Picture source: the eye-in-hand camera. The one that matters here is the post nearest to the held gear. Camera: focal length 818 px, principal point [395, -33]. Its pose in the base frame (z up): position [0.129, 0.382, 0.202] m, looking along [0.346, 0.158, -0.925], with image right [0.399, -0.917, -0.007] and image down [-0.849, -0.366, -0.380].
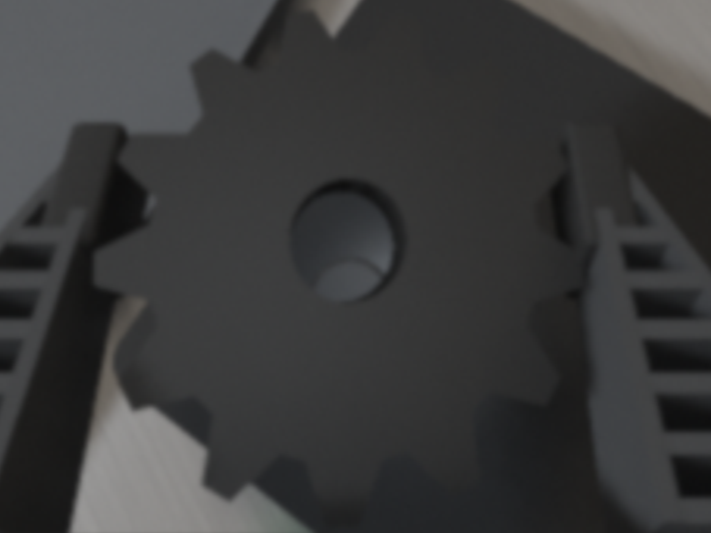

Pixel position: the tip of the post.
[350, 303]

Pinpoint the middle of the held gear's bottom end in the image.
[341, 245]

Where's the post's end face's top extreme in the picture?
[350, 262]

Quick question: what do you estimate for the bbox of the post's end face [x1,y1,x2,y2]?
[311, 262, 388, 345]

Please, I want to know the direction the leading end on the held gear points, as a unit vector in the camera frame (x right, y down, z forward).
[-0.12, 0.37, 0.92]

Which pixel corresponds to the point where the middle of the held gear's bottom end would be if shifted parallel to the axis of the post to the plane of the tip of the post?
[343, 247]

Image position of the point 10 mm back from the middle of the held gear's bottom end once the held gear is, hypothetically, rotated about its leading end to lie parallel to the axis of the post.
[335, 240]

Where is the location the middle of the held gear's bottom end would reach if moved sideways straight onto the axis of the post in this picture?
[348, 303]

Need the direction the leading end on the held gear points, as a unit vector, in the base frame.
[-0.05, 0.12, -0.99]

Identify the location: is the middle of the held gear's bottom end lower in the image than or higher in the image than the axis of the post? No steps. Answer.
Higher

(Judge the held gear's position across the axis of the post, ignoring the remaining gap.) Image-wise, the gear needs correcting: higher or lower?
Lower

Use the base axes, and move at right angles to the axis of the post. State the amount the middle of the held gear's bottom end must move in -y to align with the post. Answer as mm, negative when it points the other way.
4.0

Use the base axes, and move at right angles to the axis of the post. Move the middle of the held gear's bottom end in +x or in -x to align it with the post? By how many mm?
-x, 6.2 mm

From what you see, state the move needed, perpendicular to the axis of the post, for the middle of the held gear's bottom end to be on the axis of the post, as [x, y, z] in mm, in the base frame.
[-6.2, -4.0, 0.0]

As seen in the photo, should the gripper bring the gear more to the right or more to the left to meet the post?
It should bring it more to the right.

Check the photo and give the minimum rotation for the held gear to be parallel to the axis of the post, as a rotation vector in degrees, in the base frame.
[-7, -3, 0]
